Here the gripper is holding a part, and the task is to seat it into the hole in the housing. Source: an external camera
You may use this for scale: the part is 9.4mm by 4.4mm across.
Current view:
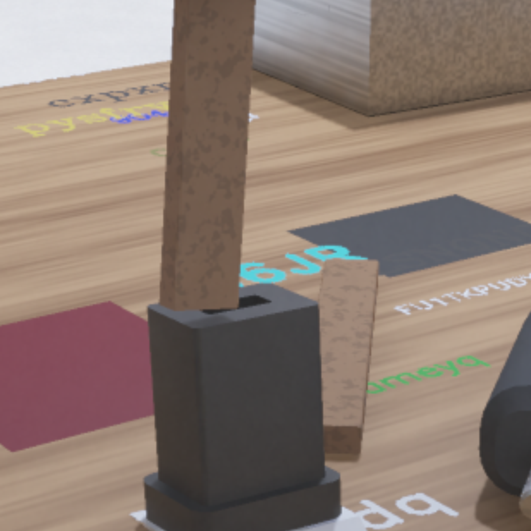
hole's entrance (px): [232, 304]
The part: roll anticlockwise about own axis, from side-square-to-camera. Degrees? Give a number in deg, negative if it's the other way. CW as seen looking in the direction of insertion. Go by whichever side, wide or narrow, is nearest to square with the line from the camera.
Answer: 30
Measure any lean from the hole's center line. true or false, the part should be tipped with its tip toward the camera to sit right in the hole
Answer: false
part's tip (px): [198, 306]
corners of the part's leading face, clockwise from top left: [157, 304], [222, 301], [239, 307], [174, 311]
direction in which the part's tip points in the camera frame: [-0.08, 0.96, 0.28]
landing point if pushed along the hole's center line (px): [199, 322]
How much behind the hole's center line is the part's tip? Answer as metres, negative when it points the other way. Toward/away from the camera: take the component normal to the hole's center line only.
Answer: -0.0075
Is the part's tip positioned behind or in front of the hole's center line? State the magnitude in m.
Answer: in front, 0.0075 m
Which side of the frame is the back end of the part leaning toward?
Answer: Right
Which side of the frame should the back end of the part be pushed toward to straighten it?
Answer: Left
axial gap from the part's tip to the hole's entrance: 0.0021 m
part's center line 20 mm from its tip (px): [207, 146]
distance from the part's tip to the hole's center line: 0.0087 m
